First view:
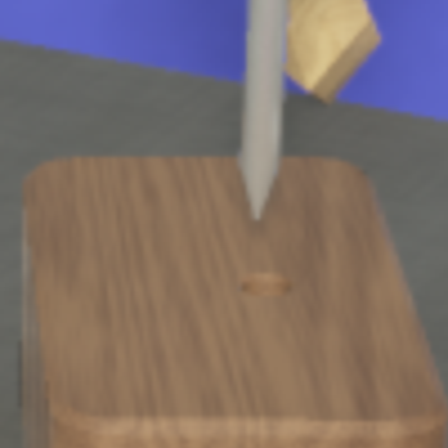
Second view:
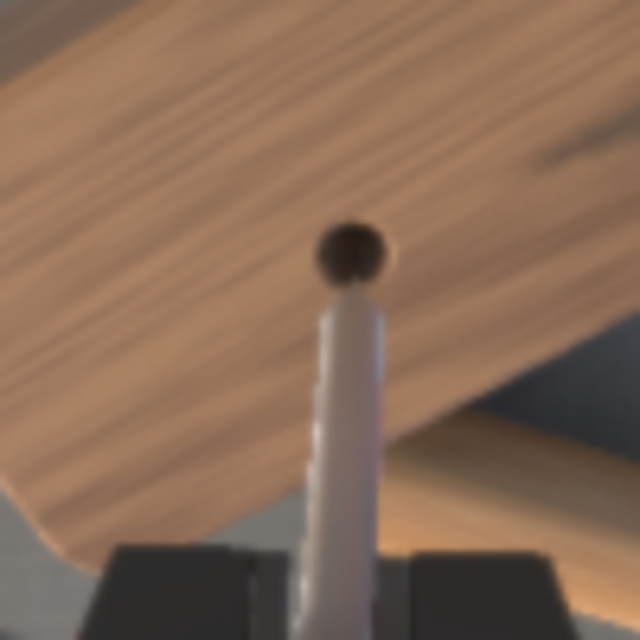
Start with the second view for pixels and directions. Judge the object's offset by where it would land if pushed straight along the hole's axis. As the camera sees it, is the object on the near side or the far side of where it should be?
the near side
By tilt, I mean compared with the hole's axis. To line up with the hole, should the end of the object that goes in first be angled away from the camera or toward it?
away
